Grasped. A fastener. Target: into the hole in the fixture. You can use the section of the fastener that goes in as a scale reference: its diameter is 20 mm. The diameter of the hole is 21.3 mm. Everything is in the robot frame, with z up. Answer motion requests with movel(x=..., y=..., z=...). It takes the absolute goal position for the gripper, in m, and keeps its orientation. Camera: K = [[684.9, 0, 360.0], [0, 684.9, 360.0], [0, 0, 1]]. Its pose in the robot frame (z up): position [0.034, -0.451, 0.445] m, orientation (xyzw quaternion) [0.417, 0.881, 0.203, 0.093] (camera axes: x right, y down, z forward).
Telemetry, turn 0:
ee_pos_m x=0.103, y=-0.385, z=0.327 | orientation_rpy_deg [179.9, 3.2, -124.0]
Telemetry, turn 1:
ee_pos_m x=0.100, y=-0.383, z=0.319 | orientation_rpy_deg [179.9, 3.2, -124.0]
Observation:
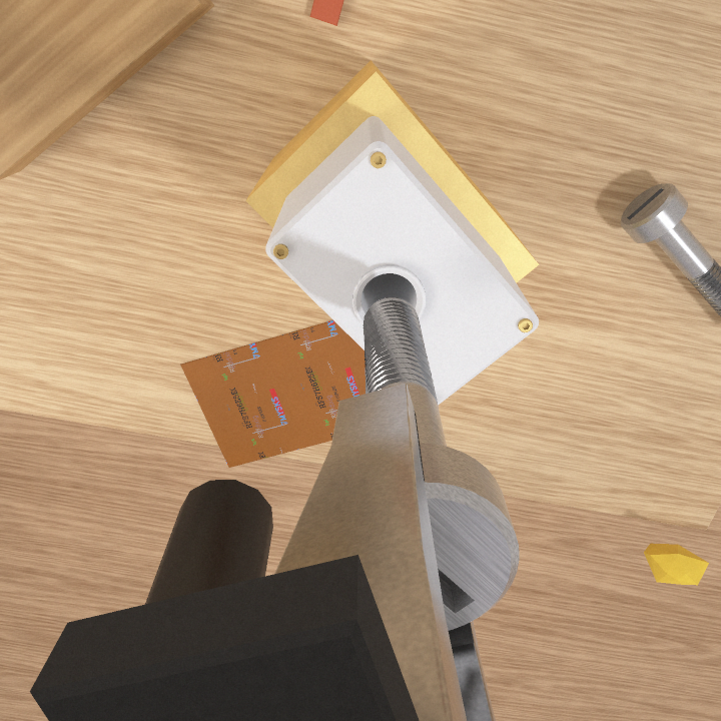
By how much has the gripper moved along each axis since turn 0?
x=-0.003, y=0.002, z=-0.008
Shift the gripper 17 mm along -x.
movel(x=0.083, y=-0.383, z=0.319)
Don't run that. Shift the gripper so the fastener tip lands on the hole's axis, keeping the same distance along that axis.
movel(x=0.100, y=-0.383, z=0.319)
